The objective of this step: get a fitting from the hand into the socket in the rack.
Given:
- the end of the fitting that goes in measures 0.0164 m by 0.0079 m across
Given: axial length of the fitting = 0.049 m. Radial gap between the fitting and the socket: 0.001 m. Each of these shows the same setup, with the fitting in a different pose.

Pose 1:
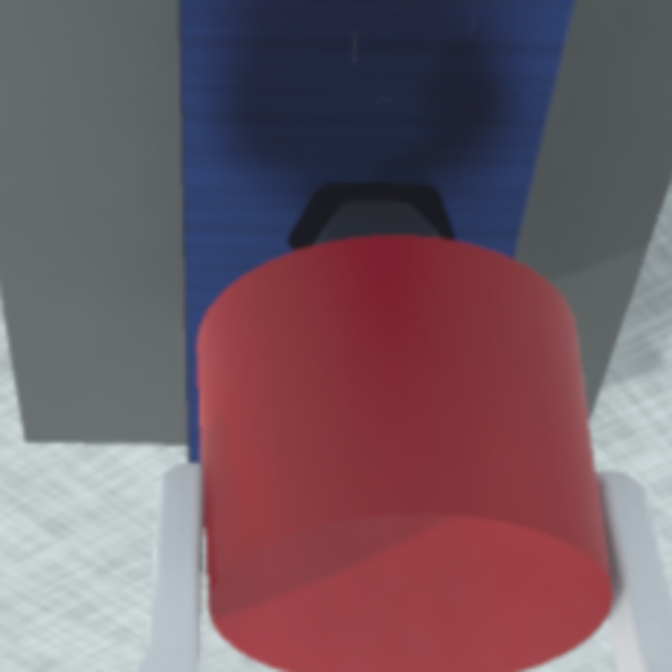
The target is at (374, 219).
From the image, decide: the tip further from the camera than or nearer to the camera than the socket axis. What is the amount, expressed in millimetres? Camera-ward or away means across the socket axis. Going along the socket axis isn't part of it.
0.0 mm
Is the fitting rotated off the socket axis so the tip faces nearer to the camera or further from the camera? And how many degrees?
0.0°
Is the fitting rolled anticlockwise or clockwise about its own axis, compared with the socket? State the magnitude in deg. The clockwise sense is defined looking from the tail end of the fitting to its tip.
0.0°
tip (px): (374, 220)
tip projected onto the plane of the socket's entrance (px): (374, 219)
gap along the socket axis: 0.1 mm

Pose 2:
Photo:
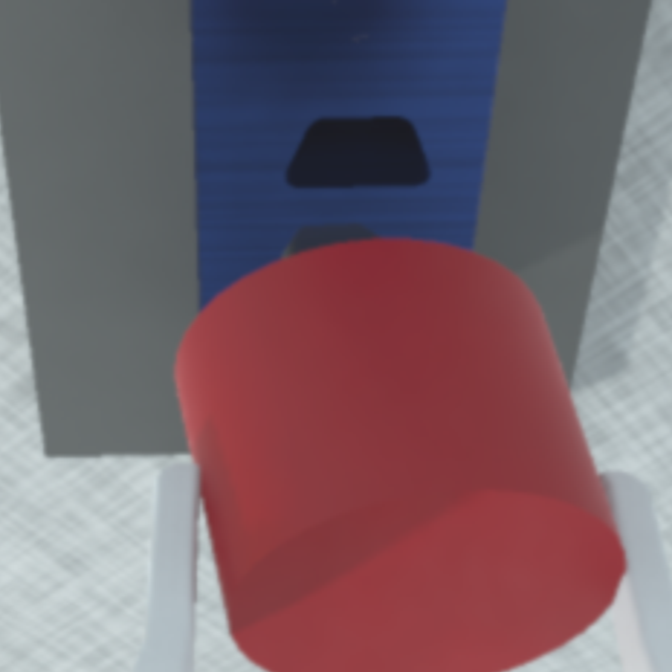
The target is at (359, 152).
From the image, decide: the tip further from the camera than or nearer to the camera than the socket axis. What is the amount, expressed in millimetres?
4.2 mm nearer
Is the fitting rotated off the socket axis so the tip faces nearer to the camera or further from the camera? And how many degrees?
4.3° nearer
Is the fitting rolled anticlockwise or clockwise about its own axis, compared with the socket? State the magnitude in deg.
0.8° clockwise
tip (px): (329, 244)
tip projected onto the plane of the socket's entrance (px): (313, 130)
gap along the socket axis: 25.1 mm

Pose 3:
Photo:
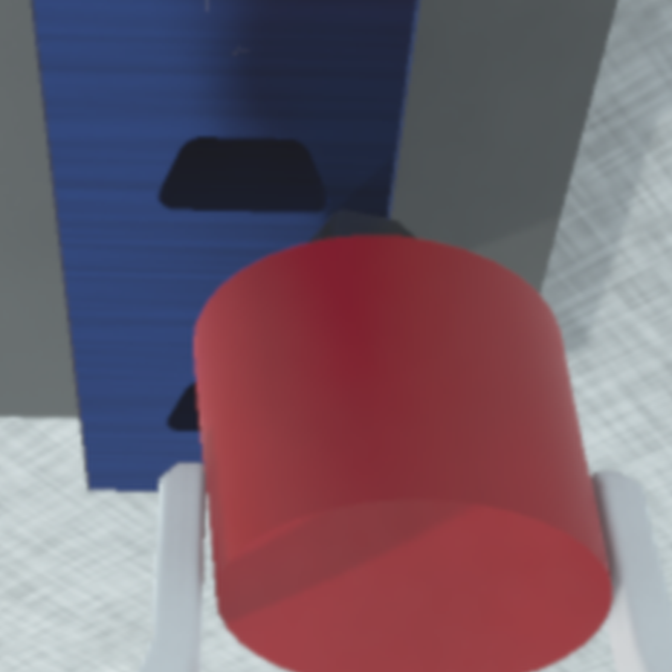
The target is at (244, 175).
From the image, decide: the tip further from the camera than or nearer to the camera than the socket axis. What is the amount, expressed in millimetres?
6.7 mm further
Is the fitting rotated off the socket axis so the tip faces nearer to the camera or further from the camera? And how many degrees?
2.8° further
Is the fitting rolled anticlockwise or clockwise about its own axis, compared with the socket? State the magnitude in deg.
13.5° clockwise
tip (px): (362, 233)
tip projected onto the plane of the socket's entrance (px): (361, 221)
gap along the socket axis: 2.0 mm

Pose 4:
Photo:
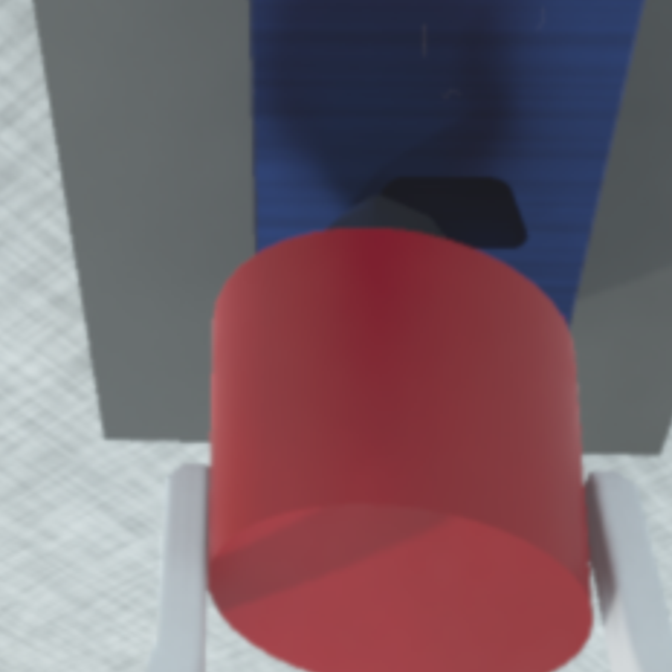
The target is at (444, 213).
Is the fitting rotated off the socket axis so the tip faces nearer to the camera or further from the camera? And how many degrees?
0.0°
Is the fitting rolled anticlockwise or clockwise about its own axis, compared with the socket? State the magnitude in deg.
27.8° clockwise
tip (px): (392, 222)
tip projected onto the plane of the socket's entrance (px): (391, 214)
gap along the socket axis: 1.4 mm
